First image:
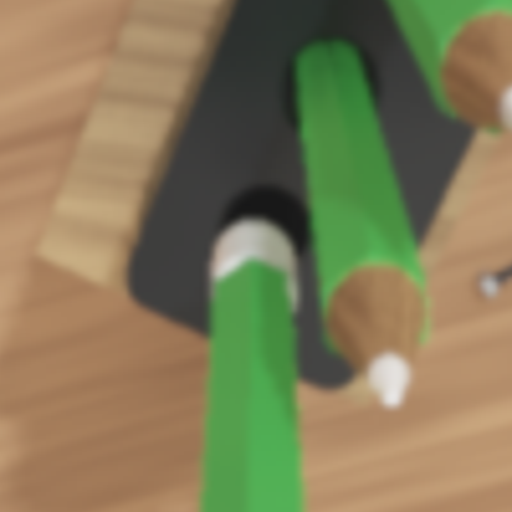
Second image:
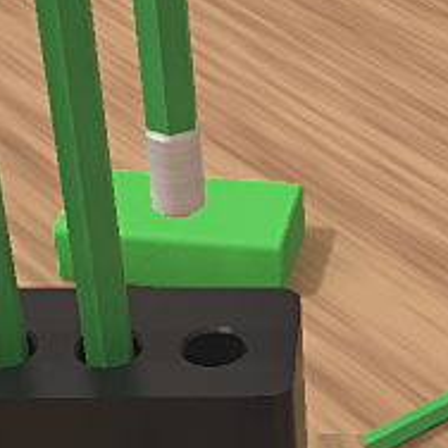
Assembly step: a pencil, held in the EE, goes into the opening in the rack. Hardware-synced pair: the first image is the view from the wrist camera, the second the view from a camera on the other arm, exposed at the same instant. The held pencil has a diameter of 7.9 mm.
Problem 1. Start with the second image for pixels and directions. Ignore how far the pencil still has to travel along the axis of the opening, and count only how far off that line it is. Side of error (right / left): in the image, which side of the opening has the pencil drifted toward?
Left

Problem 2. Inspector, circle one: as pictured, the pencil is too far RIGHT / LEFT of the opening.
Left

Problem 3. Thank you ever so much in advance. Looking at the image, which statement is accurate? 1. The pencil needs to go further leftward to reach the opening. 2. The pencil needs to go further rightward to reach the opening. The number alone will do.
2

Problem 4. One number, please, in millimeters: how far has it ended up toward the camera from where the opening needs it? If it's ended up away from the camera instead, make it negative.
+2.3 mm

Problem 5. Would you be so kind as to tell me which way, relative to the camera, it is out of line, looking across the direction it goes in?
Toward the camera

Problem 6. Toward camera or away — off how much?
2.3 mm toward the camera.
